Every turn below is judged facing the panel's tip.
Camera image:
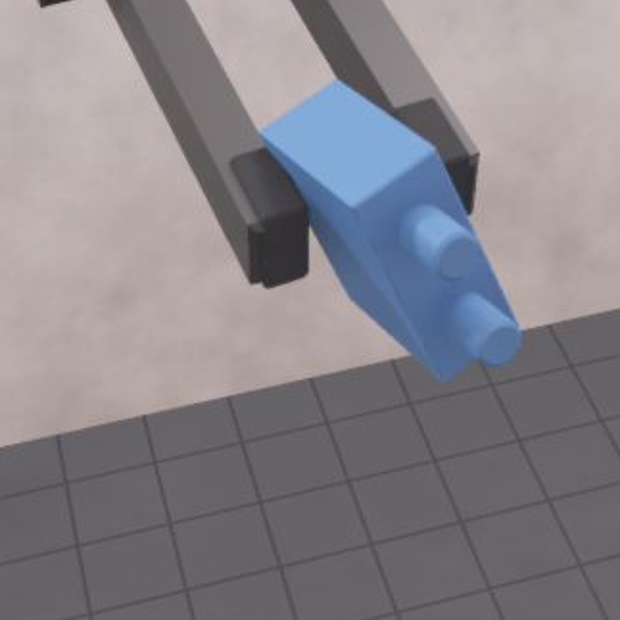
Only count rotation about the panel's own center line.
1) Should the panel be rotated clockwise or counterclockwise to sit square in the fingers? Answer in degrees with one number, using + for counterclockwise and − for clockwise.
-17
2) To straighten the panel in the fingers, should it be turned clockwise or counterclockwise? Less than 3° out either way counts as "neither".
clockwise
